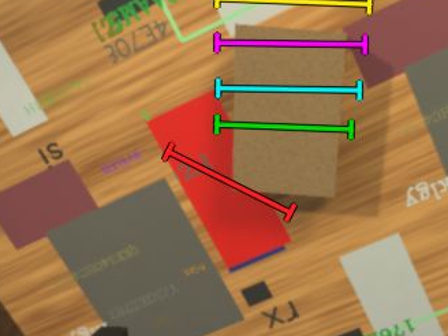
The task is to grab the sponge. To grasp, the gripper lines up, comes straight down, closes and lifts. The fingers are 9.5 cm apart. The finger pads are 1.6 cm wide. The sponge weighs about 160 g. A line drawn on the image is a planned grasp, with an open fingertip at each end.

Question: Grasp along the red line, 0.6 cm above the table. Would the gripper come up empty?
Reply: Yes.
